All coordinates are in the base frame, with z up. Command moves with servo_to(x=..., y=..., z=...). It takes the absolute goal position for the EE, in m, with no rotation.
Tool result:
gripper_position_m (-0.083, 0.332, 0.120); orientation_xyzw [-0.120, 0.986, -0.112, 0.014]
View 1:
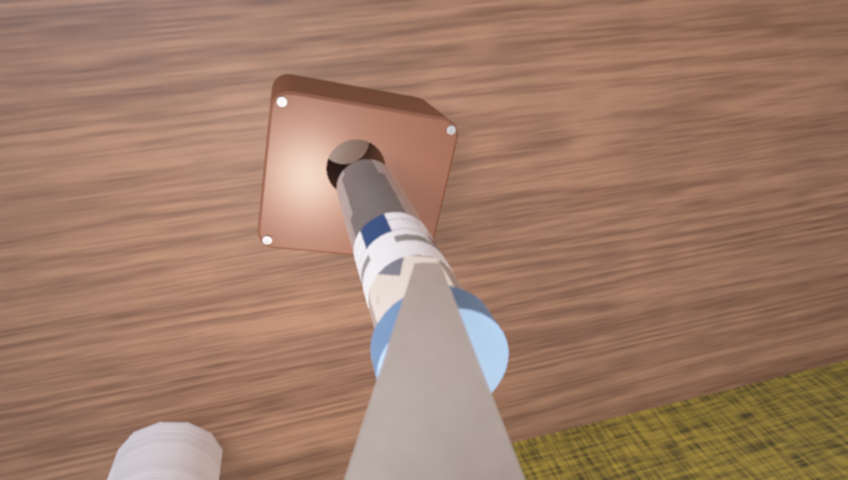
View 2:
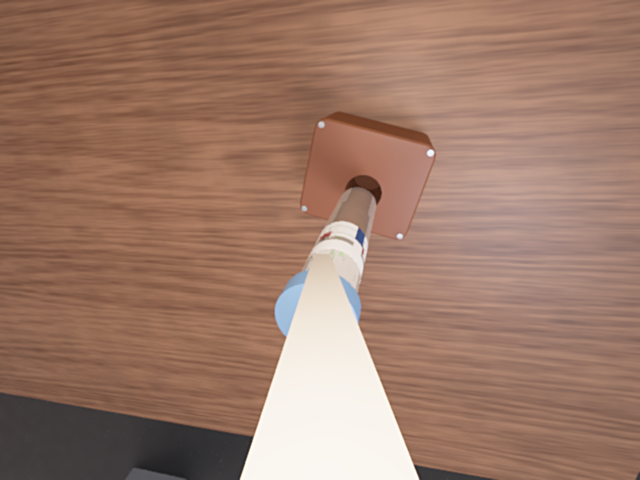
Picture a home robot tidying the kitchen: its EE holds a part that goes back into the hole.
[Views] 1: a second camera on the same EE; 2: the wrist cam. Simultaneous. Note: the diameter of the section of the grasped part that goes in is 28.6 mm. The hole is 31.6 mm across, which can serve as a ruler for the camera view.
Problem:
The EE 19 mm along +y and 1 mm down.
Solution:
servo_to(x=-0.083, y=0.351, z=0.119)
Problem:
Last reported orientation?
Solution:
[-0.120, 0.986, -0.112, 0.014]
